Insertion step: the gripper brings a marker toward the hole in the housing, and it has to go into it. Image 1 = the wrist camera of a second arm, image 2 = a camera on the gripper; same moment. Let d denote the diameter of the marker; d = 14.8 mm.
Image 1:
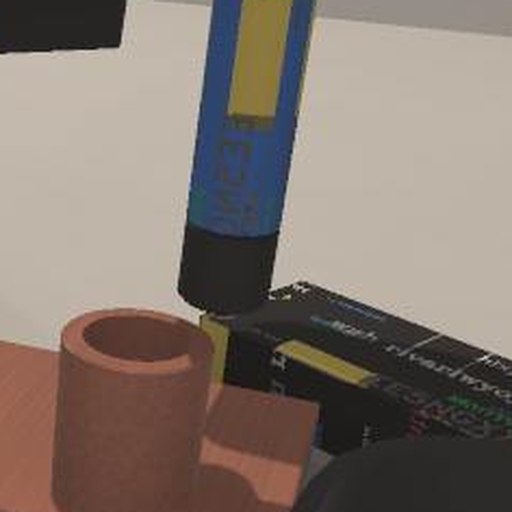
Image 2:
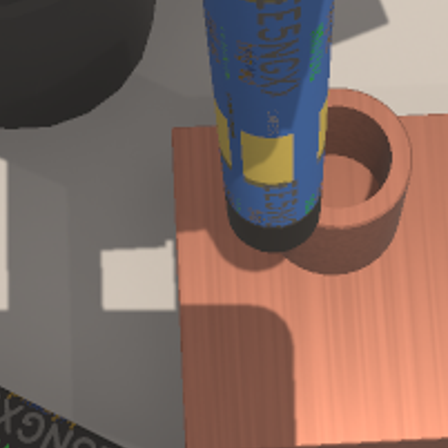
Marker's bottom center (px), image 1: (221, 299)
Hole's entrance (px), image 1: (137, 337)
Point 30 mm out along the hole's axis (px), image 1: (155, 153)
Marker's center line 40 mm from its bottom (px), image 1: (257, 49)
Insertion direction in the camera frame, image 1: [-0.06, 0.91, 0.42]
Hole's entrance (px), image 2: (337, 156)
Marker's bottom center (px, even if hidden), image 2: (273, 210)
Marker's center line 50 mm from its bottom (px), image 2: (270, 78)
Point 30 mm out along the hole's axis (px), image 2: (346, 80)
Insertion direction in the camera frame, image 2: [0.00, 0.25, 0.97]
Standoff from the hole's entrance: 5 mm
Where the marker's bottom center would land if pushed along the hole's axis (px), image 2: (273, 219)
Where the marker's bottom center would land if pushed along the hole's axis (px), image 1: (218, 326)
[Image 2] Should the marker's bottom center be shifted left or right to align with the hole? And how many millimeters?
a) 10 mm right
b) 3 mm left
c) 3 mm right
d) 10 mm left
a
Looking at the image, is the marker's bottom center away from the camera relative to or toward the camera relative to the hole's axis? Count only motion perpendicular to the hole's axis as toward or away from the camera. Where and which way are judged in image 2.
Toward
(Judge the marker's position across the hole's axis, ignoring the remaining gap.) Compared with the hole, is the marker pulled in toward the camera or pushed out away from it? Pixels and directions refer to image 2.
Pulled in
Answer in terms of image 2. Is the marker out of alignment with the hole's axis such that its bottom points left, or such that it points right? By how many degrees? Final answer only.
Right, 0.6°
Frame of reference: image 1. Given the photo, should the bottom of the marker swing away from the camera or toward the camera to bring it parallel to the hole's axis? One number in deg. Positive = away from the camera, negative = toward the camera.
-0.2
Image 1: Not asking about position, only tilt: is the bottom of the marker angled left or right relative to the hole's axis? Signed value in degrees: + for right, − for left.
-0.6
